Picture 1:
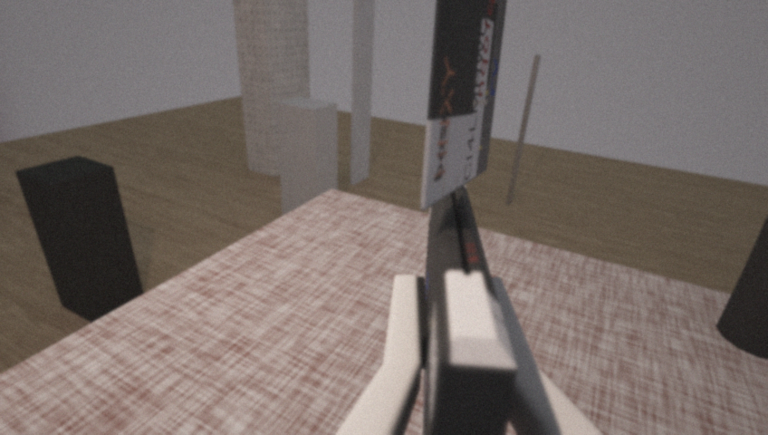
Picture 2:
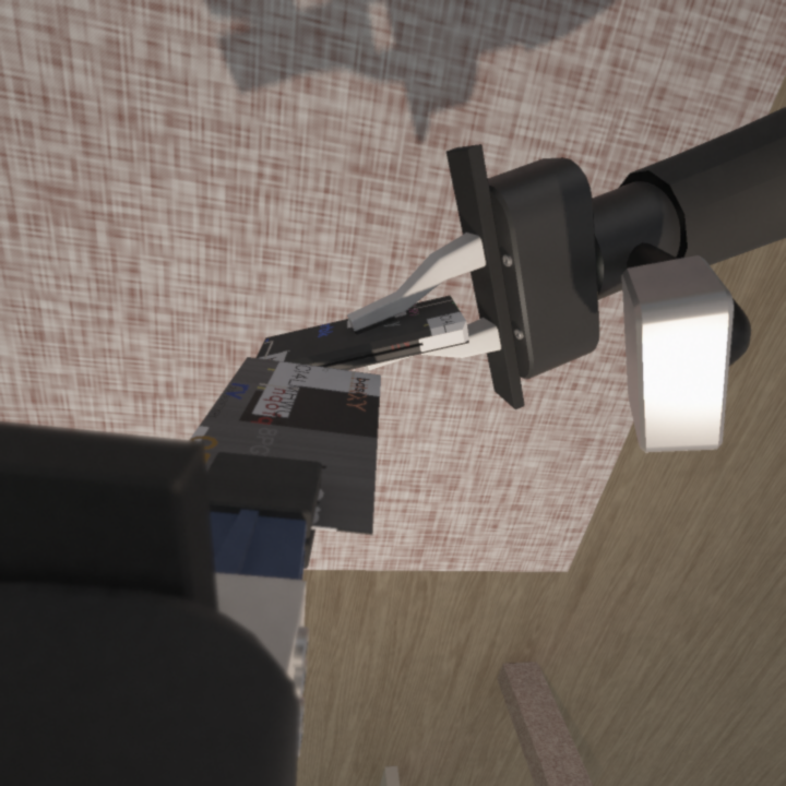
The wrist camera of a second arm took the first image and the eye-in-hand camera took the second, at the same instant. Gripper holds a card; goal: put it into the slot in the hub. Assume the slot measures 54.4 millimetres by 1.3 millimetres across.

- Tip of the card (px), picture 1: (460, 186)
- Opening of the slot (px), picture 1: (457, 216)
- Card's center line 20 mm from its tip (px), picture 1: (468, 107)
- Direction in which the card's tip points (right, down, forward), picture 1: [-0.05, 0.95, 0.30]
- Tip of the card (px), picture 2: (315, 366)
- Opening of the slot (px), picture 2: (357, 358)
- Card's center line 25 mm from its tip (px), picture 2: (304, 396)
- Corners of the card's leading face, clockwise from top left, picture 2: (250, 357), (377, 374), (377, 376), (250, 359)
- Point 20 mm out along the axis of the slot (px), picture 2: (357, 381)
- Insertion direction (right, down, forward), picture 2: [-0.07, -0.48, 0.87]
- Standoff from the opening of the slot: 1.9 mm
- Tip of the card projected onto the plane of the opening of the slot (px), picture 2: (315, 364)
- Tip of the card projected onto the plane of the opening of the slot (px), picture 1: (459, 193)
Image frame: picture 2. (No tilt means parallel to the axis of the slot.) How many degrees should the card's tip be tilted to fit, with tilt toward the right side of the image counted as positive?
-4°
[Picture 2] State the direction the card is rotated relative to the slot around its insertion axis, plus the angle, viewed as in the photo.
clockwise, 21°
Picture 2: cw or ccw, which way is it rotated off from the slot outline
cw
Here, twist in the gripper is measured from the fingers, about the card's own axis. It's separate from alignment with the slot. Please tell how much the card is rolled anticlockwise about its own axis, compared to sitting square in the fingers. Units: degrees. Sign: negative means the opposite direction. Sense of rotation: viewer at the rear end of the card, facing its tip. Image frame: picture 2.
-1
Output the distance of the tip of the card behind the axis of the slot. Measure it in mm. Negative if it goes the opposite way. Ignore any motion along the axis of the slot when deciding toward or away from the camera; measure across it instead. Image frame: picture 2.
4.8
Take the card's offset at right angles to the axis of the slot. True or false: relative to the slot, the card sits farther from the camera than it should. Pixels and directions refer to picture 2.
True
